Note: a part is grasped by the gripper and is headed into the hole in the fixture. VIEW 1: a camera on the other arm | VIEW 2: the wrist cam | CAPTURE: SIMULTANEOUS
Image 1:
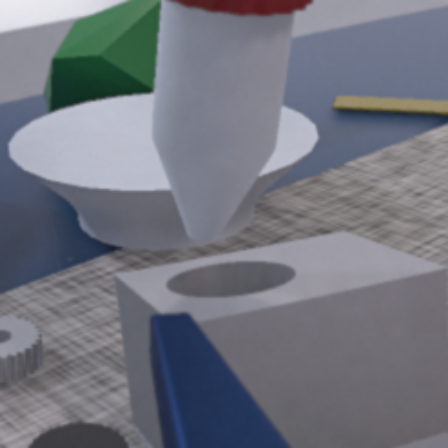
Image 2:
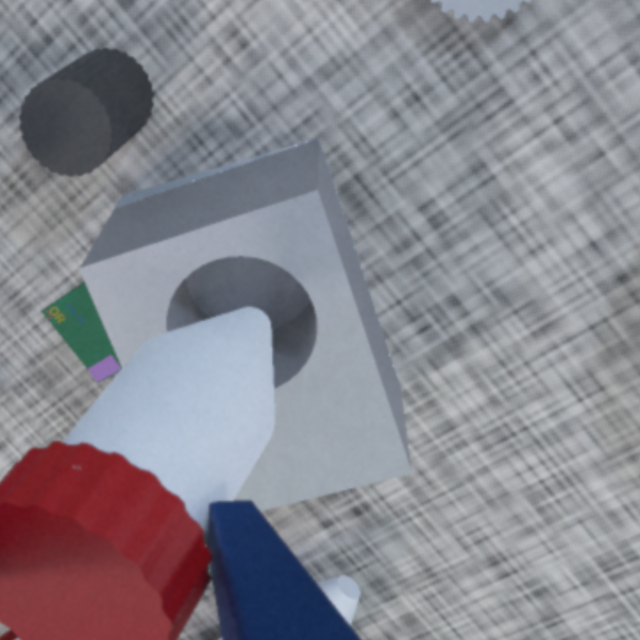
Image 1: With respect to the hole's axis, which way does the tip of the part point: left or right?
Left
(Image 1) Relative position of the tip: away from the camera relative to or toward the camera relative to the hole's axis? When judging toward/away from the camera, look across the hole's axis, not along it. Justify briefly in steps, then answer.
Image 1: tip at (202, 234), hole at (230, 278)
Image 2: tip at (253, 322), hole at (241, 327)
Let g be the gap along the axis, d the offset away from image 1's camera, and s the offset to the right in image 1
s ≈ -5.3 mm
In image 1 it looks 10.4 mm out along the axis: 0.96 g + 0.26 d = 10.4
In image 2 it looks 2.1 mm across the axis (right is positive): 0.99 d + 0.16 s = 2.1
Solving: g = 10.0 mm, d = 3.0 mm
Answer: Away
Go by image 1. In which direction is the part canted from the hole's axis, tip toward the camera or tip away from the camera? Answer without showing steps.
Away
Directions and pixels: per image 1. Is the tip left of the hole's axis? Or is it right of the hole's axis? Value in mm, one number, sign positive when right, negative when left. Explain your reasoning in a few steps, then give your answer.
Tip at (202, 234), hole at (230, 278)
Gap along the axis ≈ 10.0 mm
Pushed straight in, it lands at (206, 277)
Its miss has a component of 23.7 px left
Scale that way ≈ 4.44 px/mm
Offset = 23.7 / 4.44 = 5.3 mm
Answer: -5.3
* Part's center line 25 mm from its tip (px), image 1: (214, 134)
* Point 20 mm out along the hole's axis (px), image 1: (222, 190)
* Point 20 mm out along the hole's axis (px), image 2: (233, 372)
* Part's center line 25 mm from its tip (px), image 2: (197, 402)
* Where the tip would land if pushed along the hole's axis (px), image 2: (256, 302)
